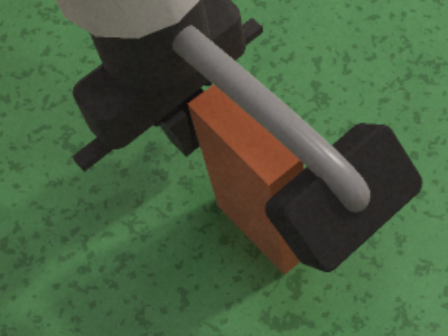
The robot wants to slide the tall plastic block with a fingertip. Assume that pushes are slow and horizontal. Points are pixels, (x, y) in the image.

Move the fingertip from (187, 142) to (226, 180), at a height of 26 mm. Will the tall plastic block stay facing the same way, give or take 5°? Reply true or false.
true
